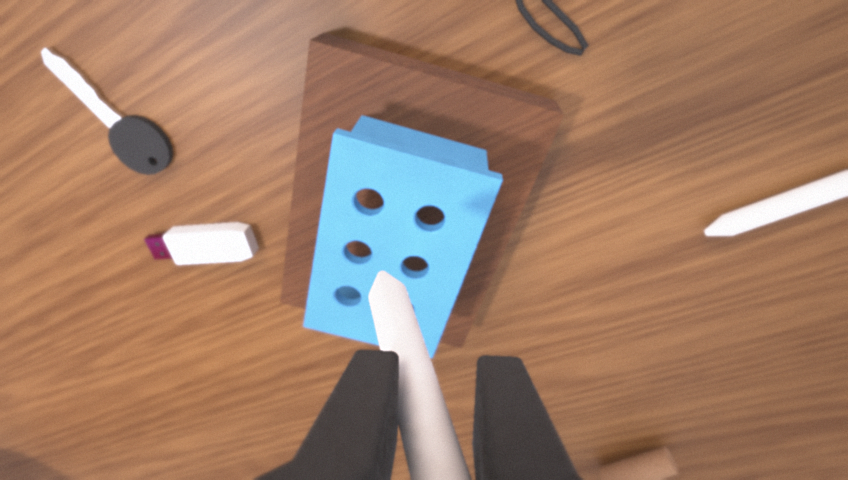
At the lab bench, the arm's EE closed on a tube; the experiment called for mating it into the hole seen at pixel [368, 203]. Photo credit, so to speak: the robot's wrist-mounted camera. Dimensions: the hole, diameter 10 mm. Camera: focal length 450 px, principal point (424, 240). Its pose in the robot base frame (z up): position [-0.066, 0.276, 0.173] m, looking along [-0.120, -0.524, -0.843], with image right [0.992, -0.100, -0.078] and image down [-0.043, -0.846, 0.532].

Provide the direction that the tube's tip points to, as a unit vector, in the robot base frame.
[-0.32, 0.05, -0.95]
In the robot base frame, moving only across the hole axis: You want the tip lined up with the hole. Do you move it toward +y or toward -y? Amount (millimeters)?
1.8 mm +y
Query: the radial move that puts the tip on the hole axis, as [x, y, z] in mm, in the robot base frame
[-10.1, 1.8, 0.0]
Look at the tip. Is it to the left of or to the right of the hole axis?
Right
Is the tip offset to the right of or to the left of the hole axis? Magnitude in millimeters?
10.0 mm right
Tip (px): (382, 274)
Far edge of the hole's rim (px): (364, 215)
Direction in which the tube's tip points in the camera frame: [-0.25, -0.53, 0.81]
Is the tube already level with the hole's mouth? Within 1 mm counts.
No
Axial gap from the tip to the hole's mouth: 36.8 mm
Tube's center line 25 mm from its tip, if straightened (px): (363, 346)
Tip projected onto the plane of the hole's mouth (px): (400, 206)
